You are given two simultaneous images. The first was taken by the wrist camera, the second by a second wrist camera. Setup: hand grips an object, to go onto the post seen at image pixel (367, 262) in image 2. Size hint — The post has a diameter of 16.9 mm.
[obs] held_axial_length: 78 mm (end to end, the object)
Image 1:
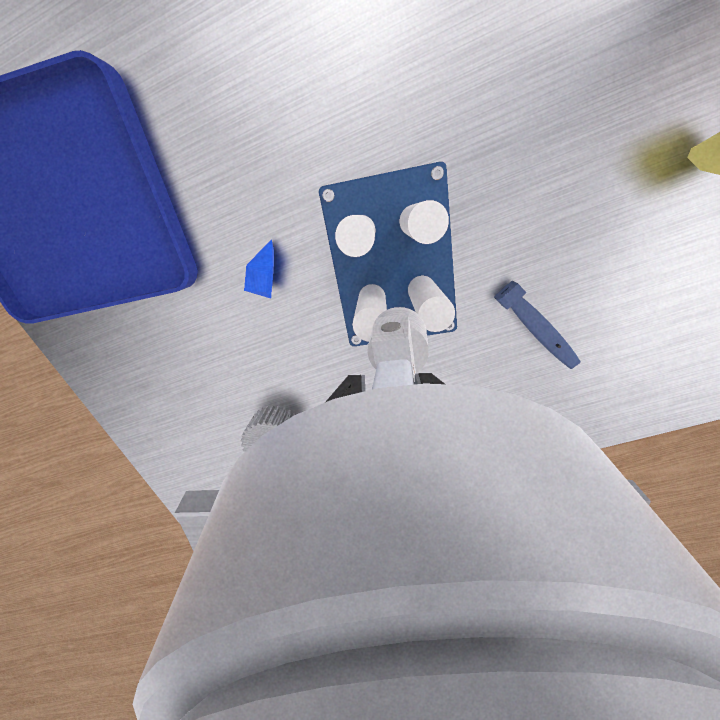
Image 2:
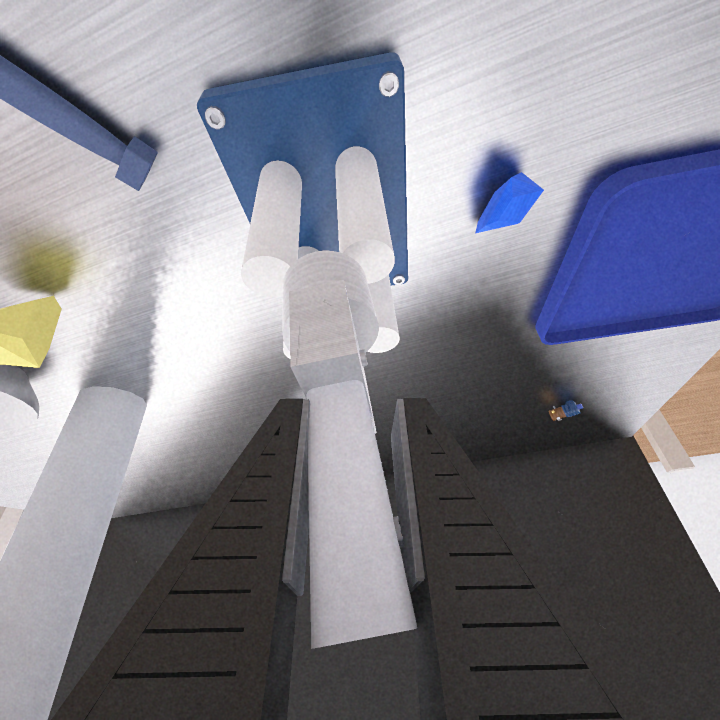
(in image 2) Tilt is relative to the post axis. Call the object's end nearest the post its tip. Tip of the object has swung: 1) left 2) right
1
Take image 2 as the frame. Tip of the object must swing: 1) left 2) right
2
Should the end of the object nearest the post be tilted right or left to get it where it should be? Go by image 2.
right
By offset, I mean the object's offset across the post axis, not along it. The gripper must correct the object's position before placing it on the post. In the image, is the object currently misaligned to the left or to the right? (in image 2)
To the left
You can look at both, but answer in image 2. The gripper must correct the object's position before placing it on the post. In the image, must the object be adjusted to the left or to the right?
To the right
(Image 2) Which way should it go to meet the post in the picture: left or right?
Right
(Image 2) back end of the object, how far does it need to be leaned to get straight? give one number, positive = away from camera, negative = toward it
+5°
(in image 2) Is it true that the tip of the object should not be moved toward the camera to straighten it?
No
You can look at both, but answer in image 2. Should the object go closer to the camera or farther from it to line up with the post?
Farther
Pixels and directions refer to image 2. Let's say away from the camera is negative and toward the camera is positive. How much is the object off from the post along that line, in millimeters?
+0.8 mm
